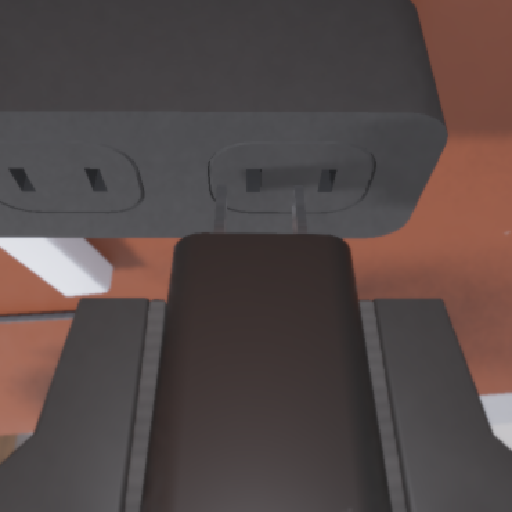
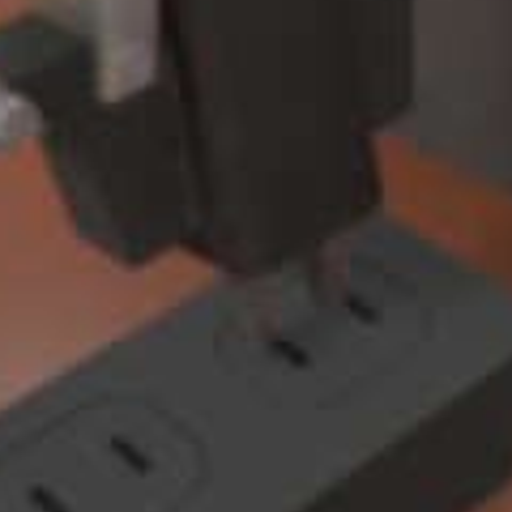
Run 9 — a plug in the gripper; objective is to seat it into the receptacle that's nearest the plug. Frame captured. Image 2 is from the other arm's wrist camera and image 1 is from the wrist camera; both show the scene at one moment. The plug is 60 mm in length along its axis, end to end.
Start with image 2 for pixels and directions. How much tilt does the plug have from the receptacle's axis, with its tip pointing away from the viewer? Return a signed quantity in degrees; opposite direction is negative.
-10
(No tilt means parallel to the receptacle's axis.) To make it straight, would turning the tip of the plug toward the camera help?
No
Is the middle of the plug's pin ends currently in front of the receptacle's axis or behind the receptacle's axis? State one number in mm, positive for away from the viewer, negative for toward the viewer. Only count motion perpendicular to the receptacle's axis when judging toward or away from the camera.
-3
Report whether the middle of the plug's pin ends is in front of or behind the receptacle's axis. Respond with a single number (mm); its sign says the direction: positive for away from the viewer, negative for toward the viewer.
-3
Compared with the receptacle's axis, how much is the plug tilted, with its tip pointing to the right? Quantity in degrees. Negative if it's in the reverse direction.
9
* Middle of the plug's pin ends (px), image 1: (259, 196)
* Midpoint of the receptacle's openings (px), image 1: (290, 181)
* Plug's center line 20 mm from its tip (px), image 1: (260, 296)
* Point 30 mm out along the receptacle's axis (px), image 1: (299, 356)
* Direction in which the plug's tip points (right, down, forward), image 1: [0.01, -0.68, 0.73]
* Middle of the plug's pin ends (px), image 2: (294, 331)
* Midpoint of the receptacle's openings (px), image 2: (324, 329)
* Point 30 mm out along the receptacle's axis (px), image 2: (317, 155)
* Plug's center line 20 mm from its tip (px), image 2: (263, 203)
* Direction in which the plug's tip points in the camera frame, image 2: [0.17, 0.85, 0.49]
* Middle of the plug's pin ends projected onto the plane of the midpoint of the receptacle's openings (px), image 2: (295, 348)
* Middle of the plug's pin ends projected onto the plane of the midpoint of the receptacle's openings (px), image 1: (259, 180)
